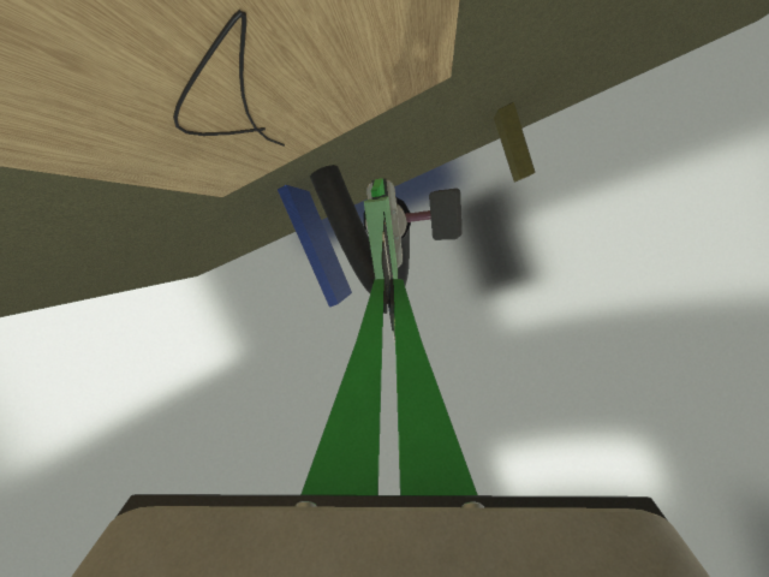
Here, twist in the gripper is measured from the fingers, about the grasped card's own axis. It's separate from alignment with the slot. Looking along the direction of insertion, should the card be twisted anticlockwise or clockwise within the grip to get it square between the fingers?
clockwise

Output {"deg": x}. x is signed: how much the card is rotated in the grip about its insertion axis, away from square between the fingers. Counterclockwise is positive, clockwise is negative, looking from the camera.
{"deg": 7.4}

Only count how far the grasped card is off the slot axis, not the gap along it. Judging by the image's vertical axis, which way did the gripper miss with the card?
Down

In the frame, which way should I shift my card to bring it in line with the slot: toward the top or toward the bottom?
top

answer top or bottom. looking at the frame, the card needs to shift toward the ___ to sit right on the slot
top

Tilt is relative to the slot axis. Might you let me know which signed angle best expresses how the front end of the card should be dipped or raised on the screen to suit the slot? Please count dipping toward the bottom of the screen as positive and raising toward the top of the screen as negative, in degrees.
+9.4°

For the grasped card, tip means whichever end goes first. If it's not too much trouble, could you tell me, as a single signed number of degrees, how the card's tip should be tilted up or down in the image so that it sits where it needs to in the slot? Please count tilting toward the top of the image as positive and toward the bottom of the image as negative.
-9.4°

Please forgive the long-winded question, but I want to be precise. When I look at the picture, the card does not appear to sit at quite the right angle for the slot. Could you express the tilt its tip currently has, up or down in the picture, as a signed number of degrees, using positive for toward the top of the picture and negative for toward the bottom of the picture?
+9.4°
